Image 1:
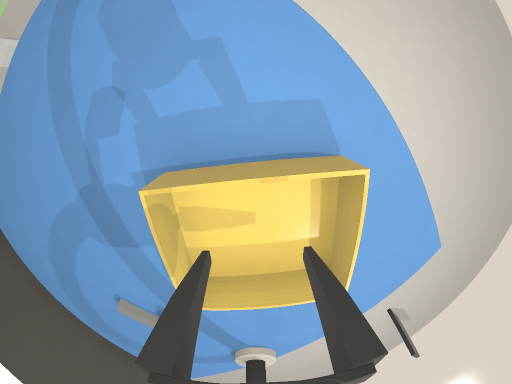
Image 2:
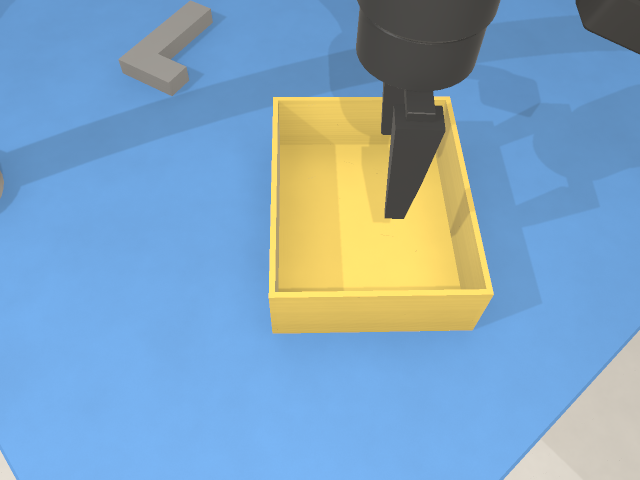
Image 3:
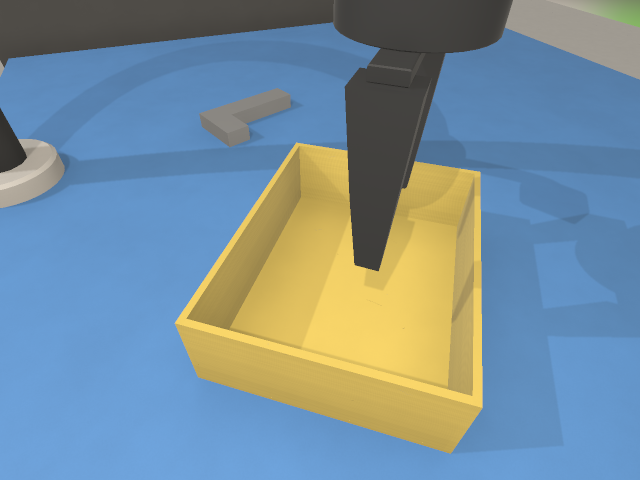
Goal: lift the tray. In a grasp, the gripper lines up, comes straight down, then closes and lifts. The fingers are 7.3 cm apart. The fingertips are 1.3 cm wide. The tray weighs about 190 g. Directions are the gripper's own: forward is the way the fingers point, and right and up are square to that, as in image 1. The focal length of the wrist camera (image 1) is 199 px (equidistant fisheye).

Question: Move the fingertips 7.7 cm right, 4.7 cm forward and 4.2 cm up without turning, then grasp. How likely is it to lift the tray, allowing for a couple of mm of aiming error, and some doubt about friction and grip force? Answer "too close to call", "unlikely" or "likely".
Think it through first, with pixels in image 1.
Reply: Open fingertips: (299, 182) and (367, 180)
Their height above the table: 1.8 cm
Way in: clear.
The fingers overlap it by 3.7 cm from their tips.
Width at the pads: 0.5 cm
Once gripped, the pads press on it head-on.
Weight: about 190 g
Center of mass: (259, 236), 10.3 cm horizontally from the middle of where it's gripped
The pads can hold that.
Answer: likely
